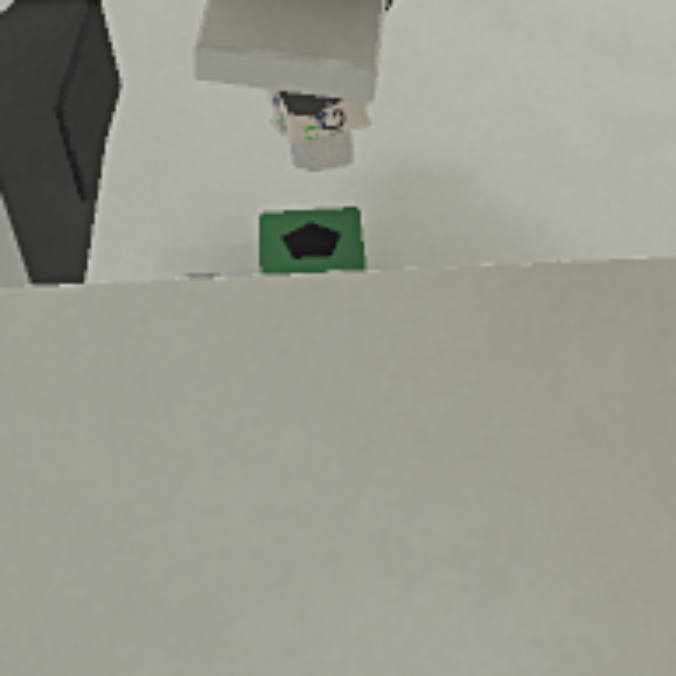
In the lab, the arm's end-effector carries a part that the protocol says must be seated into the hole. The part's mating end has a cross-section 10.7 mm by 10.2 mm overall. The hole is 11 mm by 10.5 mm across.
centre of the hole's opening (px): [311, 241]
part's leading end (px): [327, 162]
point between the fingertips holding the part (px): [316, 41]
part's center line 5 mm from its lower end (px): [322, 134]
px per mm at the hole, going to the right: 5.6
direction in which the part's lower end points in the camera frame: [0.13, 0.97, 0.21]
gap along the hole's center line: 21 mm
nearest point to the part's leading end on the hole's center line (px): [308, 142]
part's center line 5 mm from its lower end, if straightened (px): [326, 138]
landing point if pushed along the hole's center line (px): [329, 262]
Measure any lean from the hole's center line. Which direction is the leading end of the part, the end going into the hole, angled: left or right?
right
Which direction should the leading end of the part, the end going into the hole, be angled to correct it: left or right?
left
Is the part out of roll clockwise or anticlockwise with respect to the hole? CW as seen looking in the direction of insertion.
anticlockwise
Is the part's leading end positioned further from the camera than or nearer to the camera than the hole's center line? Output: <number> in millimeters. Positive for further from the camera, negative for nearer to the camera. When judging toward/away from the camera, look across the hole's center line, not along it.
-6
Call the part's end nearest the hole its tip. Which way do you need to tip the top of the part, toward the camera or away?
toward
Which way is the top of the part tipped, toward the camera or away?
away
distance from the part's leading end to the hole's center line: 7 mm
